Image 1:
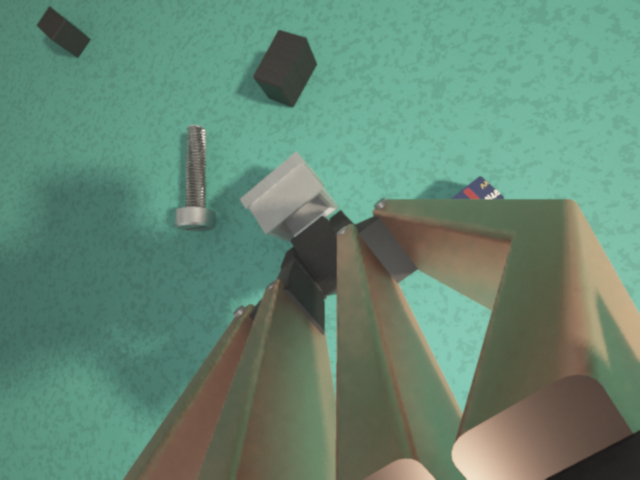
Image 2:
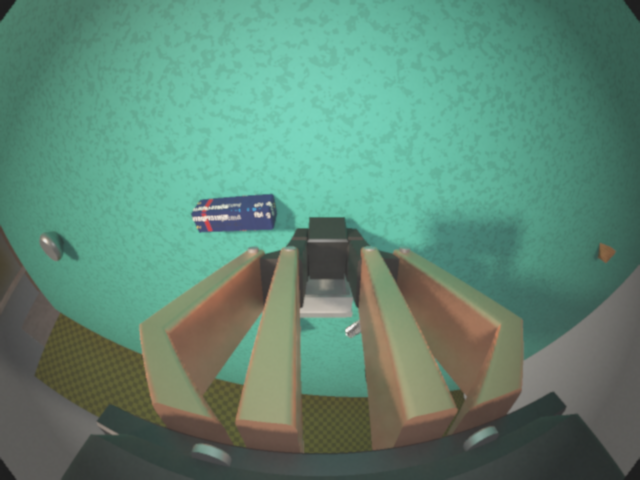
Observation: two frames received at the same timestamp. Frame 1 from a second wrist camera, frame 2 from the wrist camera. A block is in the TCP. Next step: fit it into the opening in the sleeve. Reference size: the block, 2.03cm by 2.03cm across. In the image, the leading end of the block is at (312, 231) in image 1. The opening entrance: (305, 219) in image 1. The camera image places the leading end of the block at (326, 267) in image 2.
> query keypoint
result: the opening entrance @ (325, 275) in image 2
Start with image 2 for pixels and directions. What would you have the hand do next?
It's lined up and straight, so slide it straight in.
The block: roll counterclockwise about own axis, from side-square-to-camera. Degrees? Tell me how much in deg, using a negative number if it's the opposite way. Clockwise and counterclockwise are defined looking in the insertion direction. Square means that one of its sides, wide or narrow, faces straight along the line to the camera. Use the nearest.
2
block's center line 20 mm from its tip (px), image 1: (334, 262)
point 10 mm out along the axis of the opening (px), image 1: (316, 234)
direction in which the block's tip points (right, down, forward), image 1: [-0.55, -0.79, 0.29]
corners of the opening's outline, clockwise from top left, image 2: (305, 261), (343, 261), (346, 292), (304, 292)
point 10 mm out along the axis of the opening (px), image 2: (325, 265)
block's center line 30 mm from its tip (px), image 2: (327, 230)
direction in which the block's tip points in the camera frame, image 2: [0.00, 0.74, 0.68]
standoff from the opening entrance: 6.7 mm
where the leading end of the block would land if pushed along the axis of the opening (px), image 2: (326, 274)
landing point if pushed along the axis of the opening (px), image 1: (305, 220)
